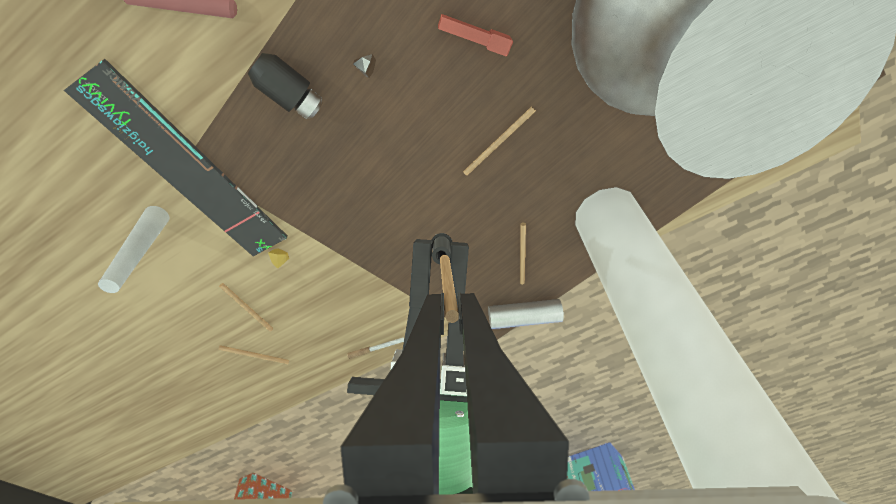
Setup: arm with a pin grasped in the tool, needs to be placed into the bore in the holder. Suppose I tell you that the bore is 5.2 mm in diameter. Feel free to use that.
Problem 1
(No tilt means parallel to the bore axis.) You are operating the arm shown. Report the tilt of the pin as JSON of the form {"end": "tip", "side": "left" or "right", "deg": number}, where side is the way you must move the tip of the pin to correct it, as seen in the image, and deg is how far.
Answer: {"end": "tip", "side": "right", "deg": 2}
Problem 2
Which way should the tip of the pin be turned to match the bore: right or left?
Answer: Right
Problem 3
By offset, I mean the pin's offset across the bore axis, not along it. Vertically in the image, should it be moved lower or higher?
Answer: Lower
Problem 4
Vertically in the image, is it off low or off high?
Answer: High
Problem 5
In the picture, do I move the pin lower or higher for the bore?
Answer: Move it lower in the picture.
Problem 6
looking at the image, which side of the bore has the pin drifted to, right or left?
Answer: right
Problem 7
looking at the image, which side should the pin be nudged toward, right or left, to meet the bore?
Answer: left
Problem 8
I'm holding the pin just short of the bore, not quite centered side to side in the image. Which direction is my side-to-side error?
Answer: Rightward.
